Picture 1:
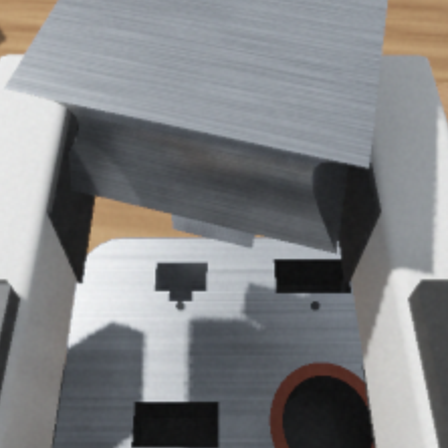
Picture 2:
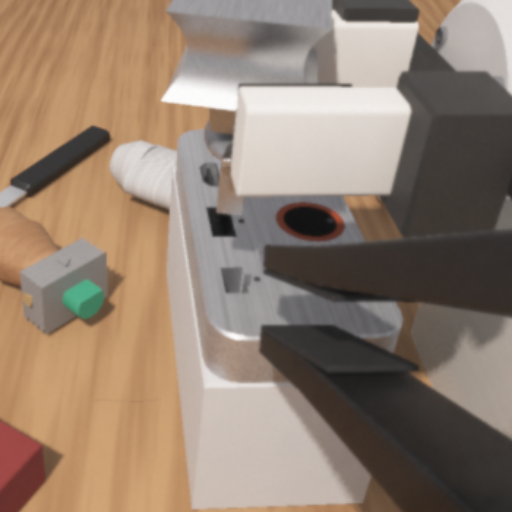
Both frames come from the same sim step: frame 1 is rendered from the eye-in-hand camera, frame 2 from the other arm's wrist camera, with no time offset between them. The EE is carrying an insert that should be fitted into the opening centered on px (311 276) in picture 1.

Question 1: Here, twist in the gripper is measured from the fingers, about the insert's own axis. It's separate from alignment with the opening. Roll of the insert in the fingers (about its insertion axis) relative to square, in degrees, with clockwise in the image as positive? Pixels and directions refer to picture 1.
15°
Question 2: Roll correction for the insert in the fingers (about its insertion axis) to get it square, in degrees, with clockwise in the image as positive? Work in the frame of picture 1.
-15°
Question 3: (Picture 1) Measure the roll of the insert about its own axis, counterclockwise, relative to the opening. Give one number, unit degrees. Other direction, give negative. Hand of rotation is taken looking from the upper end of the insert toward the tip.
-15
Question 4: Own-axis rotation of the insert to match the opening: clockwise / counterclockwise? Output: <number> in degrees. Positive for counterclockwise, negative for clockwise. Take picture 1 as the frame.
15
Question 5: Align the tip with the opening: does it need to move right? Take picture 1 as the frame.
yes
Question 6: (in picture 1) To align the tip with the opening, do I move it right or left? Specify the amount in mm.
right, 21.7 mm
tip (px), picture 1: (216, 223)
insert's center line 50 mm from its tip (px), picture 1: (218, 61)
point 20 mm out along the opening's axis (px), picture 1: (324, 238)
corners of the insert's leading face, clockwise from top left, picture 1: (184, 200), (257, 217), (250, 248), (175, 230)
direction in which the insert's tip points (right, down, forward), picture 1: [0.00, 0.64, 0.77]
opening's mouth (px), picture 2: (221, 221)
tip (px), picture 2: (232, 199)
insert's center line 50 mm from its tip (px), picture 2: (251, 30)
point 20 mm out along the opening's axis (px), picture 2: (226, 169)
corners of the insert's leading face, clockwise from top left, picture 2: (223, 183), (246, 187), (241, 215), (216, 212)
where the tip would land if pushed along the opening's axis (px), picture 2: (224, 263)
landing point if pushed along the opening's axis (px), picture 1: (216, 269)
